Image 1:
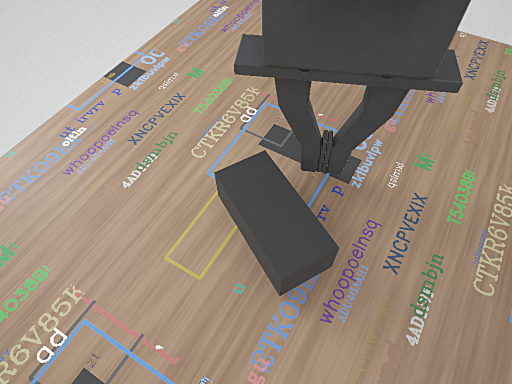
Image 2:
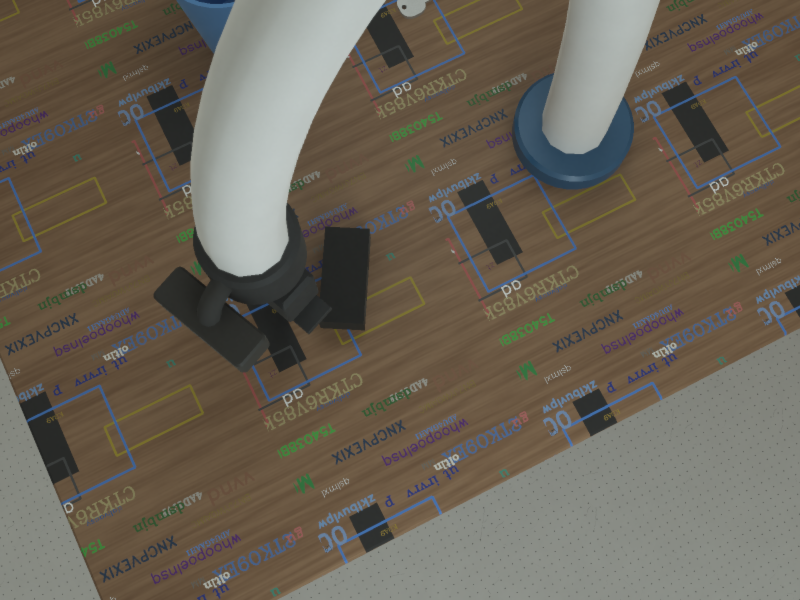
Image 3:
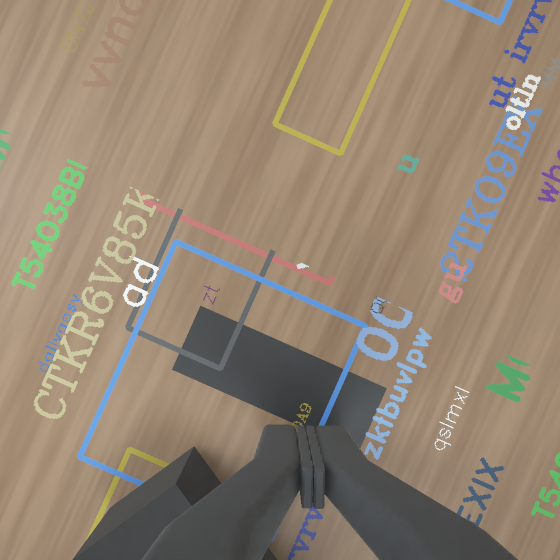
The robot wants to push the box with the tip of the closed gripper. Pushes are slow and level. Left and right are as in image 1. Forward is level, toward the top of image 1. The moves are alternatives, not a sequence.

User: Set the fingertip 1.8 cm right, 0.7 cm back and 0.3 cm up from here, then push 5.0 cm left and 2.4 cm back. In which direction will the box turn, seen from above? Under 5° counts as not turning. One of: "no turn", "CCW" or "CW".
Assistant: CCW

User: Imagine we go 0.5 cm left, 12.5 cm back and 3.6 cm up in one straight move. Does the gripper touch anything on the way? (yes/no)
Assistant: yes

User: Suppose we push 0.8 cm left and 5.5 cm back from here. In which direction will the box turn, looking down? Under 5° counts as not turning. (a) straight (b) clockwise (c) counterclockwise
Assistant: b

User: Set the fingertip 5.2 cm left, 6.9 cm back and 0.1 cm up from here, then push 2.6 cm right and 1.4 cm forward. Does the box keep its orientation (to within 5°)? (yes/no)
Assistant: no

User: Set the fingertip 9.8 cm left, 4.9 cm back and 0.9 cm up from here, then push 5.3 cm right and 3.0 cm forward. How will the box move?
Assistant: It slides, and turns clockwise by about 35° (seen from above).

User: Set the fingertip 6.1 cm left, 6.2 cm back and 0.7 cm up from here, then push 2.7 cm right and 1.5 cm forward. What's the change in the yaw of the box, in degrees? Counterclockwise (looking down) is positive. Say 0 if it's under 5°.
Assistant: 29

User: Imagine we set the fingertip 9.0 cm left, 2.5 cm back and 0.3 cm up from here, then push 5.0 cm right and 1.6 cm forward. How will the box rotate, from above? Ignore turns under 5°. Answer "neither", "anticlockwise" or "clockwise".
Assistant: clockwise

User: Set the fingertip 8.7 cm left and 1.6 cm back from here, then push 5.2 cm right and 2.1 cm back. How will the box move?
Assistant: It slides, and turns clockwise by about 30° (seen from above).

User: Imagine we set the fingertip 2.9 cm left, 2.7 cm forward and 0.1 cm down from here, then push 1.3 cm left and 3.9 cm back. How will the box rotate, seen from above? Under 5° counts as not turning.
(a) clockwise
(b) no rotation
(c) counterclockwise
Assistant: c

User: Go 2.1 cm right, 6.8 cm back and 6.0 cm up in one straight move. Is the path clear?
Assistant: Yes.

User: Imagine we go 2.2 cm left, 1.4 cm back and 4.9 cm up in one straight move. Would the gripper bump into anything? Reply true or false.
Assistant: false
